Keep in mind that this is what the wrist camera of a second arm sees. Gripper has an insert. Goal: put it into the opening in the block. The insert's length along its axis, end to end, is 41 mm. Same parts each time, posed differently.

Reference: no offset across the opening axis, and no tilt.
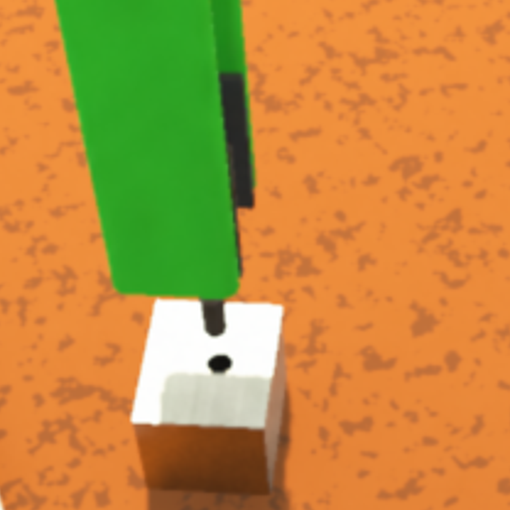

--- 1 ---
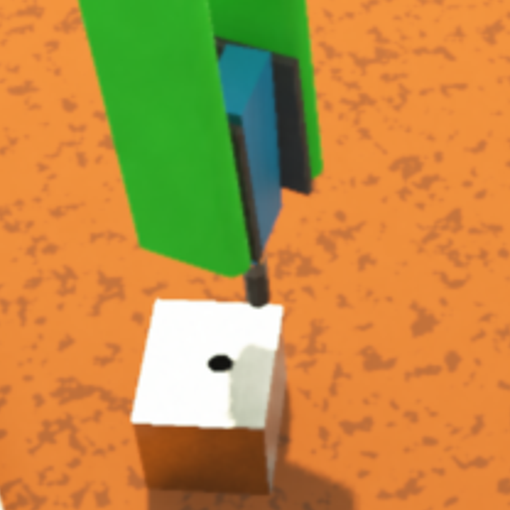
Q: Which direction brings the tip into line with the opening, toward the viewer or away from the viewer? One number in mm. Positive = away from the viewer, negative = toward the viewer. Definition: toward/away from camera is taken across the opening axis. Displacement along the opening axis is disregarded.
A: -3.9

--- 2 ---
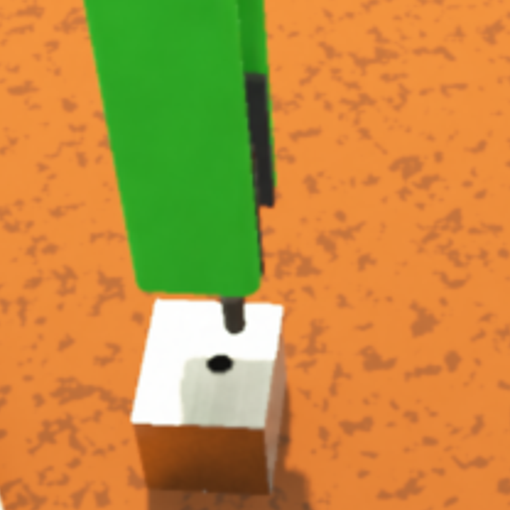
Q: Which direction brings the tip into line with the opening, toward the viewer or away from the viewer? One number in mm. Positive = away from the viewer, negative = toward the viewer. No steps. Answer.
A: -1.7

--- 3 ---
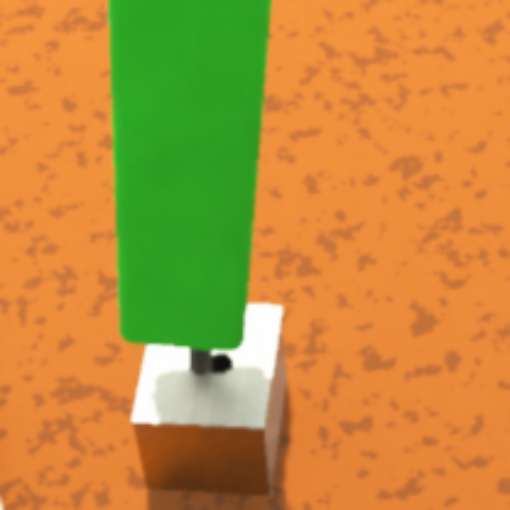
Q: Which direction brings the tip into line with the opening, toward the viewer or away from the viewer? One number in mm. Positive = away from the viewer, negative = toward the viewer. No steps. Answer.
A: 0.5

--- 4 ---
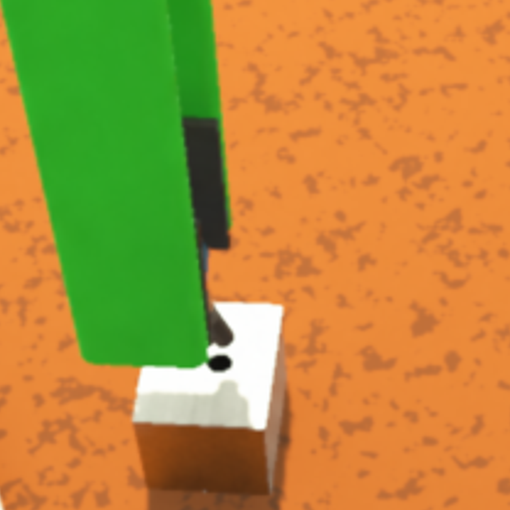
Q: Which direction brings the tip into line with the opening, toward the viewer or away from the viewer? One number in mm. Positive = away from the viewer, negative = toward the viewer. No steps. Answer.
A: 1.1

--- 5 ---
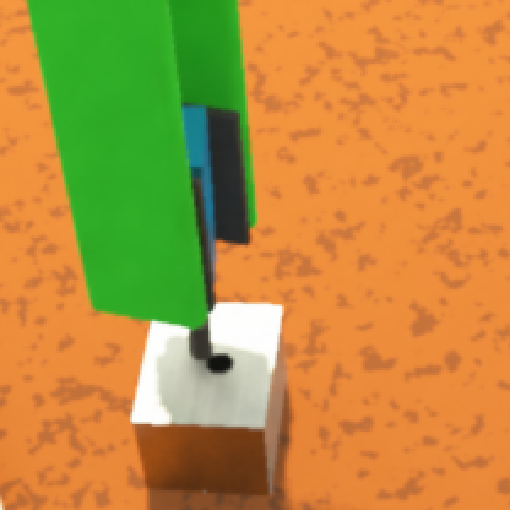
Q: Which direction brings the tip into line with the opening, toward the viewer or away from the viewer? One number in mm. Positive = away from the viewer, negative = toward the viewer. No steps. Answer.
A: -2.5

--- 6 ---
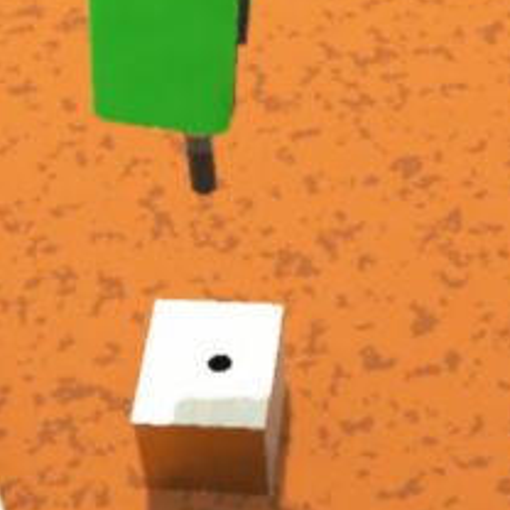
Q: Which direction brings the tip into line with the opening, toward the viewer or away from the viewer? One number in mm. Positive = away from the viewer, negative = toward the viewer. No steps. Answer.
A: -5.7

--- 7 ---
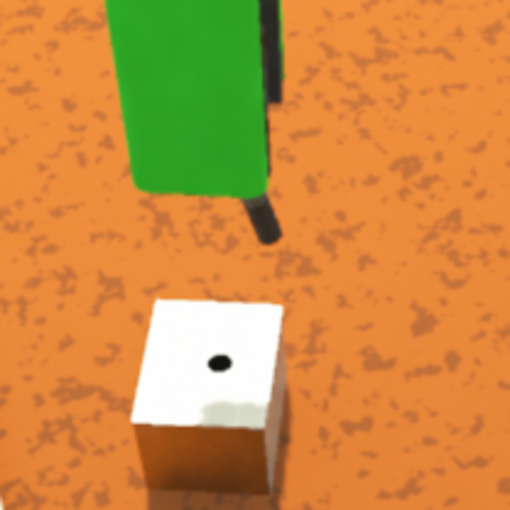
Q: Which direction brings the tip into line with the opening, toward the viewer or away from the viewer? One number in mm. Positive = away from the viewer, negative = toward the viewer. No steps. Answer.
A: -0.5
